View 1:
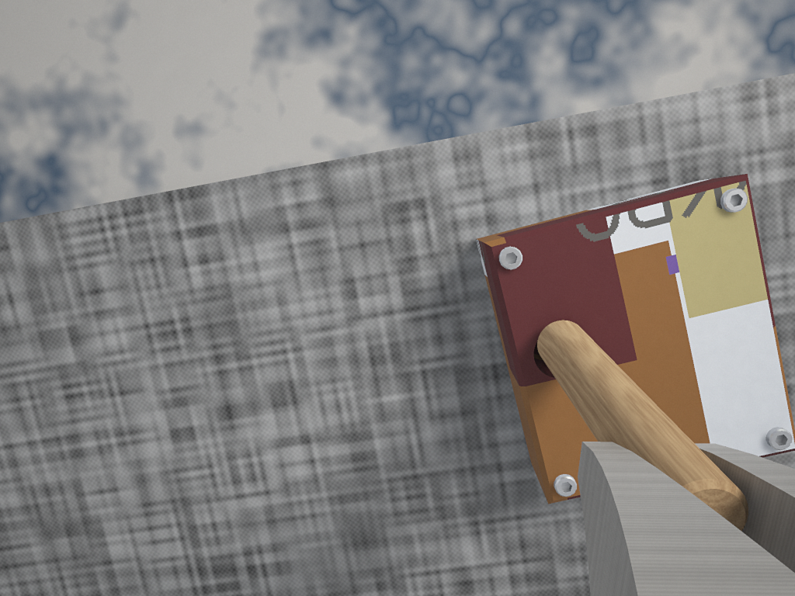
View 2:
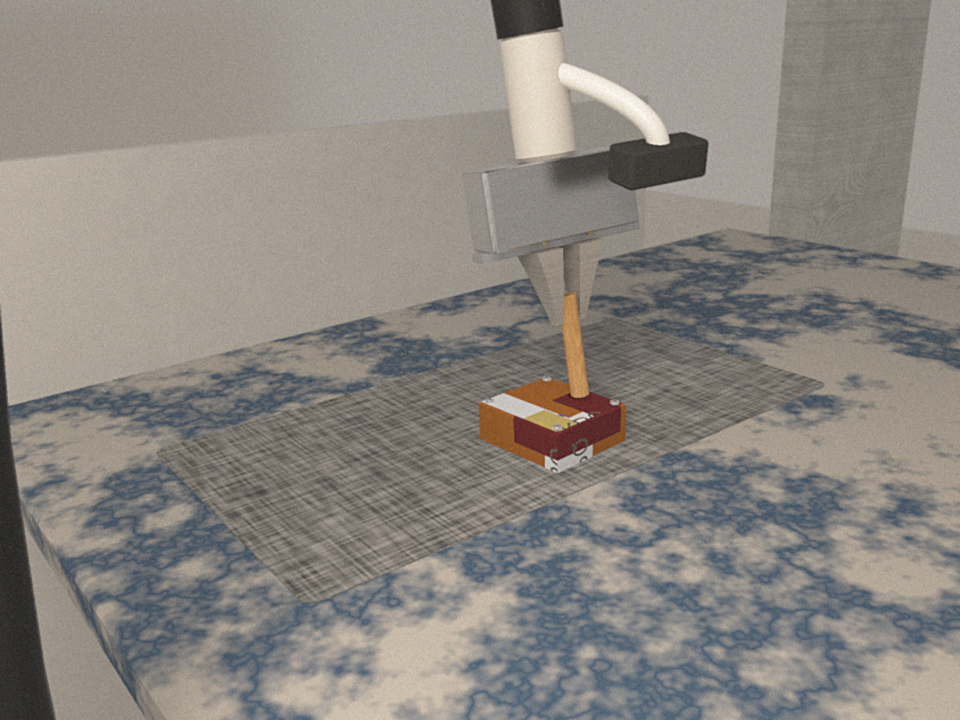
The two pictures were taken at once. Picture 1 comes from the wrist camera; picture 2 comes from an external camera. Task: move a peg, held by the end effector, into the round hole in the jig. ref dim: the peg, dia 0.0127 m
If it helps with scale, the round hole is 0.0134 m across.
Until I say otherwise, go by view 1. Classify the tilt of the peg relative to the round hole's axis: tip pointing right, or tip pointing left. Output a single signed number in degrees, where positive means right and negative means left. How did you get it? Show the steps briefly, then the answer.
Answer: Tip at [560, 341]
50 mm back along its center line: [640, 440]
If it were straight, that would be at [625, 403]
The difference has a component of 18.7 px right
At about 5.77 px/mm, that's 18.7 / 5.77 = 3.2 mm
Its tail end leans asin(3.2 / 50) = 4° that way, so its tip points left
So: -4
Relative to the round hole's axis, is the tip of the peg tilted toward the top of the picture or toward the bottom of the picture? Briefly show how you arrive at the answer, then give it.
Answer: Tip at [560, 341]
50 mm back along its center line: [640, 440]
If it were straight, that would be at [625, 403]
The difference has a component of 38.0 px toward the bottom of the picture
At about 5.42 px/mm, that's 38.0 / 5.42 = 7.0 mm
Its tail end leans asin(7.0 / 50) = 8° that way, so its tip points toward the top of the picture
So: up
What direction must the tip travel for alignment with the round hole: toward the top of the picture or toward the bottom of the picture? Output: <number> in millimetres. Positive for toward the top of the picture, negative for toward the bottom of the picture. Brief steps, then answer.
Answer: Tip at [560, 341], round hole at [559, 353]
Gap along the axis ≈ 1.0 mm
Pushed straight in, it lands at [559, 341]
Its miss has a component of 12.6 px toward the top of the picture
Scale that way ≈ 3.68 px/mm
Offset = 12.6 / 3.68 = 3.4 mm
So: -3.4
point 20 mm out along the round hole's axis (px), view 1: [578, 374]
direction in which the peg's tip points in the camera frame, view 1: [-0.01, -0.28, 0.96]
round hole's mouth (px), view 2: [577, 395]
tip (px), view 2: [580, 395]
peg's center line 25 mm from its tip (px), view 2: [575, 361]
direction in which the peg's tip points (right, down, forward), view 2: [0.15, 0.96, 0.25]
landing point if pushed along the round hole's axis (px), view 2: [580, 396]
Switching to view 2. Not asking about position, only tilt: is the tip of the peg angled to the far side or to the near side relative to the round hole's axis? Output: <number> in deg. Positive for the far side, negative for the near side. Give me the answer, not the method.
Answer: -5
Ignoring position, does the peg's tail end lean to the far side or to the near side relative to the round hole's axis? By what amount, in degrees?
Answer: 5 degrees to the far side
